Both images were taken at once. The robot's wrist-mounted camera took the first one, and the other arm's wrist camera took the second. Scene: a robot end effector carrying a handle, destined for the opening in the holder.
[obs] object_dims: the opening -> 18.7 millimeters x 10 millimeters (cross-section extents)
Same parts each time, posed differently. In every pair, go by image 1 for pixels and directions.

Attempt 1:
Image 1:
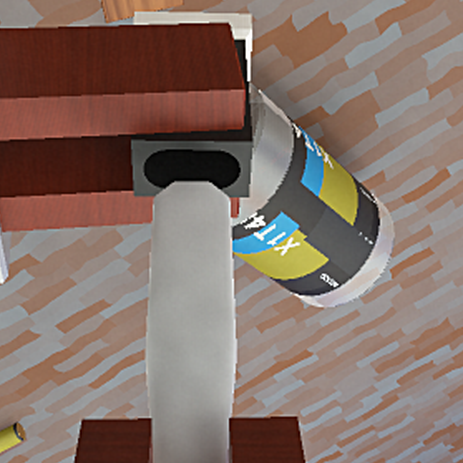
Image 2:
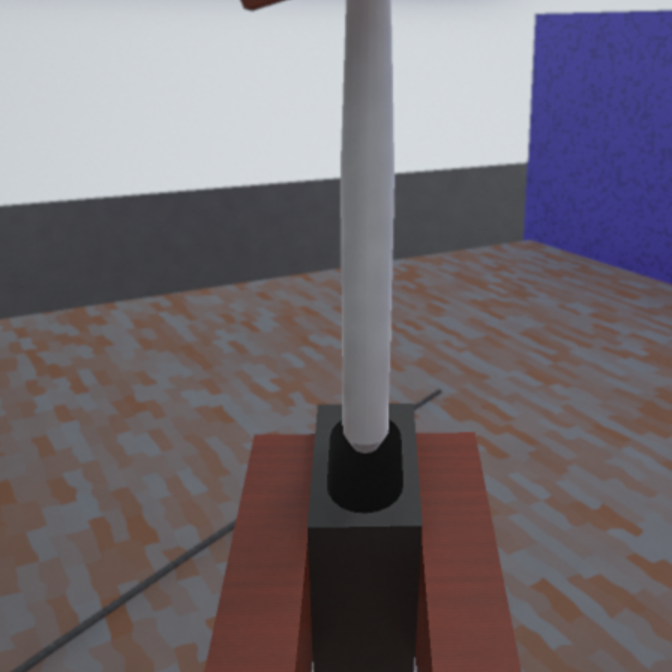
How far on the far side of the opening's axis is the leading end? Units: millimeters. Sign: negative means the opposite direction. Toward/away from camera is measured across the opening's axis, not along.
0.0

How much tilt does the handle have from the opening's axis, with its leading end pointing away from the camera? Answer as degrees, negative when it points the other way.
0.0

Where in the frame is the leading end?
[192, 188]

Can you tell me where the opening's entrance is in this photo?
[192, 170]

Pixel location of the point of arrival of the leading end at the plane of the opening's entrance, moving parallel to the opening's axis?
[192, 170]

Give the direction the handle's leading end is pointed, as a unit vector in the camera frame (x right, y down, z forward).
[-0.05, -0.68, 0.73]

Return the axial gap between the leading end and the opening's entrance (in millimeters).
5.3 mm

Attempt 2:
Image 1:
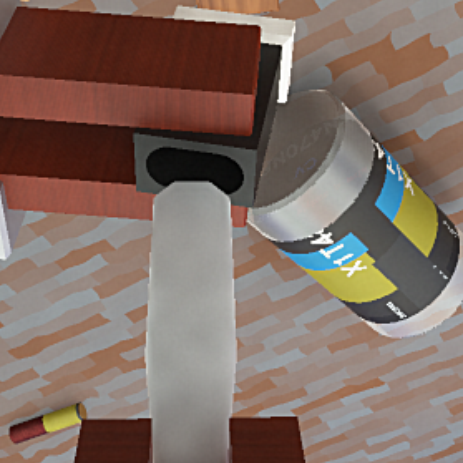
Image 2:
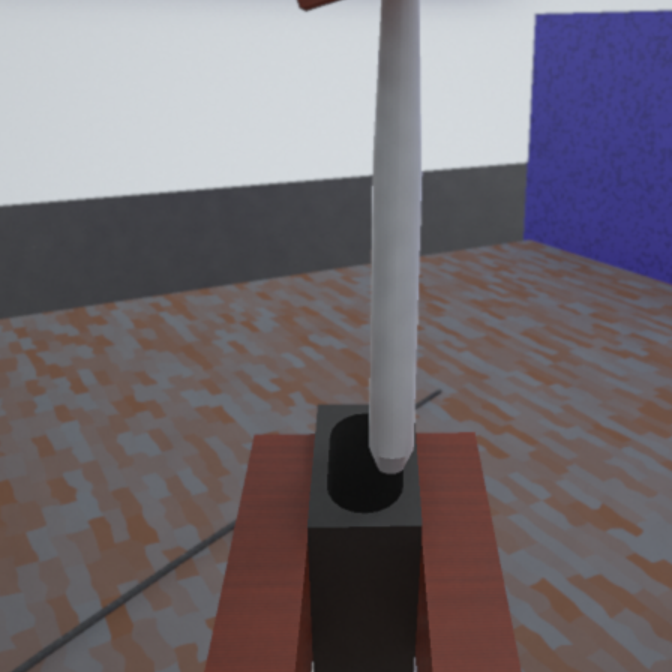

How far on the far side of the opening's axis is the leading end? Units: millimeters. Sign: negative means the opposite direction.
+3.3

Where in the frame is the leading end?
[192, 188]

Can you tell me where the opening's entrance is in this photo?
[194, 171]

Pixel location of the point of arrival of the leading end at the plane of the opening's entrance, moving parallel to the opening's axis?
[193, 184]

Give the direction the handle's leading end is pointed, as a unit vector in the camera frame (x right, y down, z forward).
[-0.05, -0.68, 0.73]

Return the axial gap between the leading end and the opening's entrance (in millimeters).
1.0 mm

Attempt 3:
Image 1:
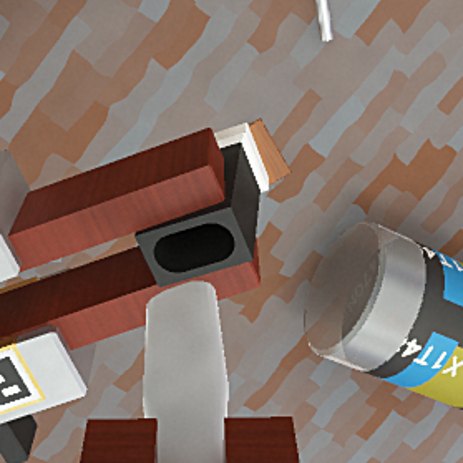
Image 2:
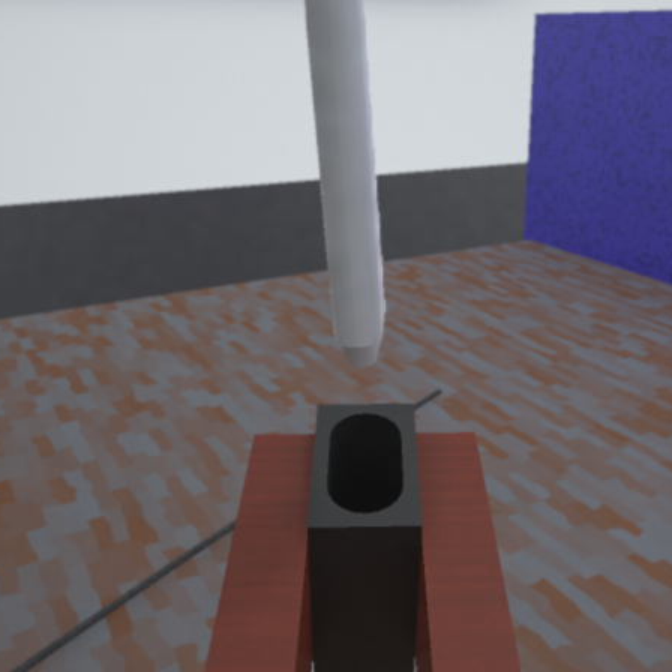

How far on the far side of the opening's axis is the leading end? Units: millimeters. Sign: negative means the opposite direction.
0.0

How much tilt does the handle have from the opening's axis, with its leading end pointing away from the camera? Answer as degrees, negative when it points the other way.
+9.6

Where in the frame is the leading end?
[180, 292]

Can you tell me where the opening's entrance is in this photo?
[194, 248]

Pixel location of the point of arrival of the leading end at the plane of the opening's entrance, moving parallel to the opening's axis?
[191, 247]

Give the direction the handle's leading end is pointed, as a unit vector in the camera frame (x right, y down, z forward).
[-0.11, -0.34, 0.93]

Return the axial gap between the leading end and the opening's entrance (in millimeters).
18.5 mm

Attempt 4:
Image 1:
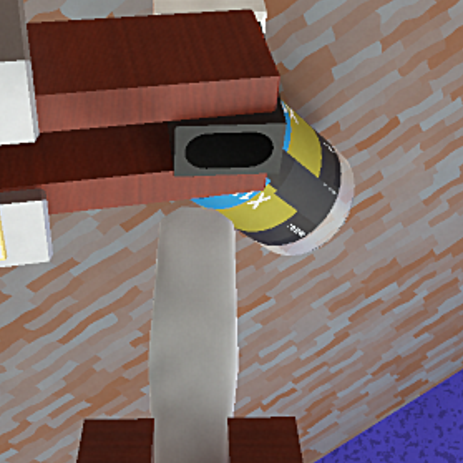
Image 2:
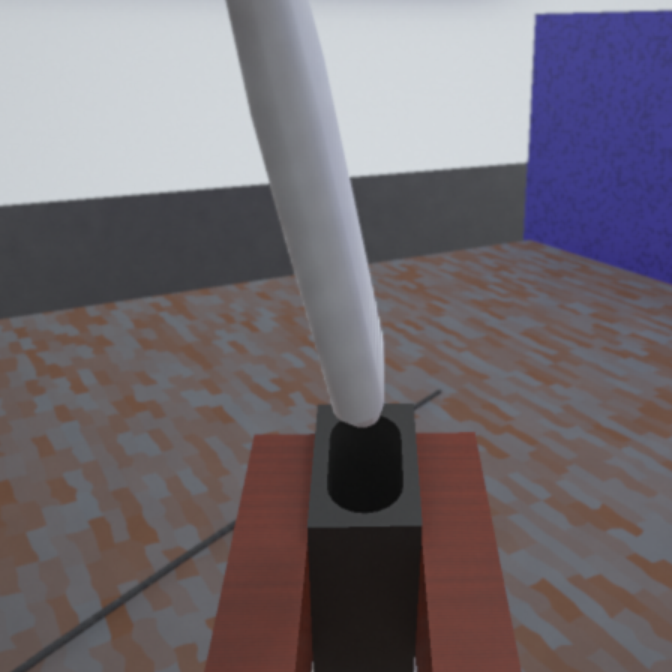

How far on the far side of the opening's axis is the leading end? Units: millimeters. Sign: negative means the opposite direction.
-1.5

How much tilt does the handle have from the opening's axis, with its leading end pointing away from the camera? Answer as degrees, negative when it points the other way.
+10.8

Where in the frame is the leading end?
[197, 214]

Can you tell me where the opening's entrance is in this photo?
[229, 150]

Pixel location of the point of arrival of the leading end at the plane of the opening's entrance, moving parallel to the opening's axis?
[188, 151]

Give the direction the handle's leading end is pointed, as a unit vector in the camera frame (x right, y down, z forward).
[-0.04, -0.60, 0.80]

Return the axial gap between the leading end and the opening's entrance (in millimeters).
17.9 mm
